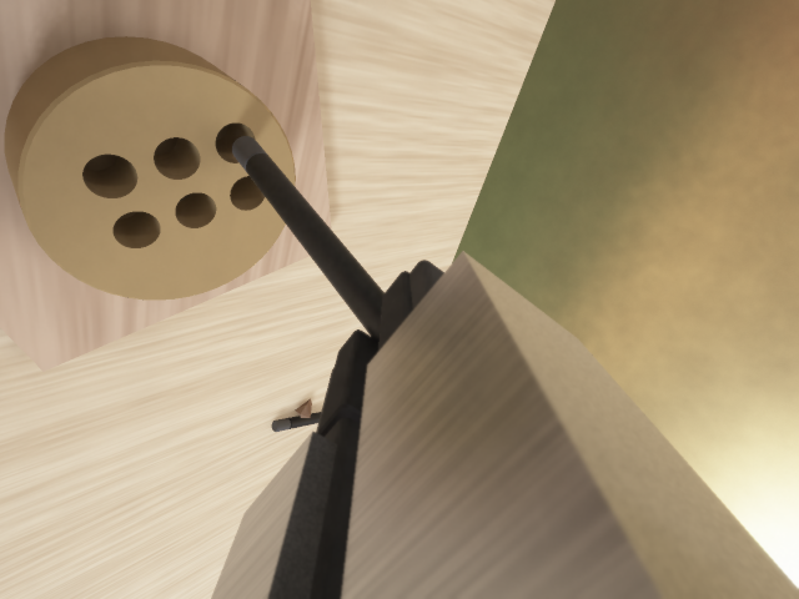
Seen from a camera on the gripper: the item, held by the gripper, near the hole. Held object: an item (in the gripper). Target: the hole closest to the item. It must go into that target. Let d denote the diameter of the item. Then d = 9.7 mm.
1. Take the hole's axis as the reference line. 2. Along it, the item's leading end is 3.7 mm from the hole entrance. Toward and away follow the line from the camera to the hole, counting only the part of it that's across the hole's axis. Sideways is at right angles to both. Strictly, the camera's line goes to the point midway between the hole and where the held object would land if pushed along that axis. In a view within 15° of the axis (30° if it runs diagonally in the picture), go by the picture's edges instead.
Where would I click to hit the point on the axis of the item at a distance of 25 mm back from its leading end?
[272, 183]
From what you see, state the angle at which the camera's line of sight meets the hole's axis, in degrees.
30.1
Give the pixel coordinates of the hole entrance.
[236, 143]
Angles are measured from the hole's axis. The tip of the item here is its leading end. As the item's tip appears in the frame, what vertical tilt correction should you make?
Tip tilted down
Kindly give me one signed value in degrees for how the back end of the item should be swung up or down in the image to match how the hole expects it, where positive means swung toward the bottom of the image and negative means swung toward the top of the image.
-5.9°
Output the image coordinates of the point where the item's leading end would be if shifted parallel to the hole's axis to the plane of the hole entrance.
[240, 143]
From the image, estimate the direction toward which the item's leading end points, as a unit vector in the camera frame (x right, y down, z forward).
[-0.56, -0.65, 0.50]
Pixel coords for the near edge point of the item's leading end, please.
[236, 140]
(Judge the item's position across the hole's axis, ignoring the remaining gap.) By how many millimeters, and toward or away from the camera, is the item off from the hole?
1 mm away from the camera.
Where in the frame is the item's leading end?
[244, 147]
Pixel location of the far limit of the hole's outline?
[250, 156]
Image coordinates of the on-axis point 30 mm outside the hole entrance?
[274, 178]
